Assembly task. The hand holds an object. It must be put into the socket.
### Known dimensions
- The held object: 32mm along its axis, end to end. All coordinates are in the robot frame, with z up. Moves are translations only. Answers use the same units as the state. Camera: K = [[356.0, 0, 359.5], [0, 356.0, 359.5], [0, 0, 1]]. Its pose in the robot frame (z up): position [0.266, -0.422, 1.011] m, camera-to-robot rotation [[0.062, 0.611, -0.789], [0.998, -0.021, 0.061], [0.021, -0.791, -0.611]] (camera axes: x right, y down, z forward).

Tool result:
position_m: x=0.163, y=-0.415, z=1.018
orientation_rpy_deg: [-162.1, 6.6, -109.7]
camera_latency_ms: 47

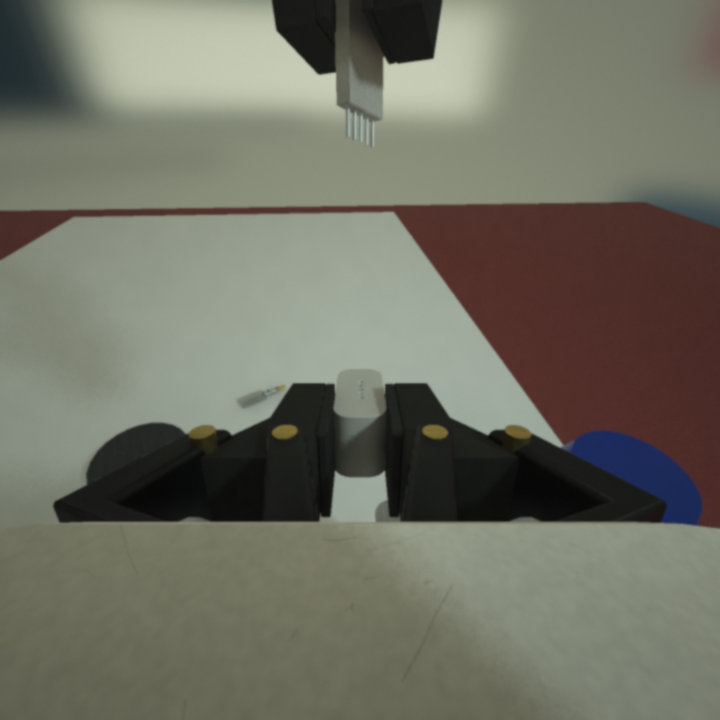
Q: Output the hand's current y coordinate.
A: -0.415
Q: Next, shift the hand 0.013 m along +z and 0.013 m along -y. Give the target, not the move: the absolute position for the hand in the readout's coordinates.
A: x=0.163, y=-0.428, z=1.031
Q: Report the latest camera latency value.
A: 47 ms
